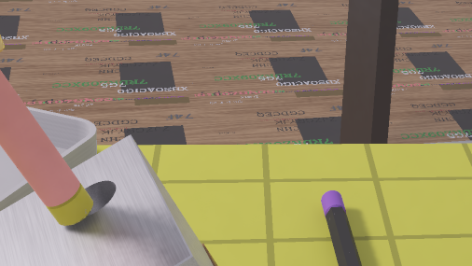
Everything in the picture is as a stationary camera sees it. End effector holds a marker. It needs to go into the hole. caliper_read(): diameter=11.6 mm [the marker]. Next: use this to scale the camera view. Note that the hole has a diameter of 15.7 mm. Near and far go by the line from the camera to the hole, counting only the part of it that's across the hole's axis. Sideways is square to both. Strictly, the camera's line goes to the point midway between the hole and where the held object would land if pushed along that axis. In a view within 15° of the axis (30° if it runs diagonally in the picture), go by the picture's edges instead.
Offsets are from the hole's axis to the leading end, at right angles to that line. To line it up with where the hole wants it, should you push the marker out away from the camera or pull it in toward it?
Push out
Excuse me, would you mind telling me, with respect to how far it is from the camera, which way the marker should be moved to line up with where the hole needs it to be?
Farther from the camera
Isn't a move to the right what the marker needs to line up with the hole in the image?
Yes
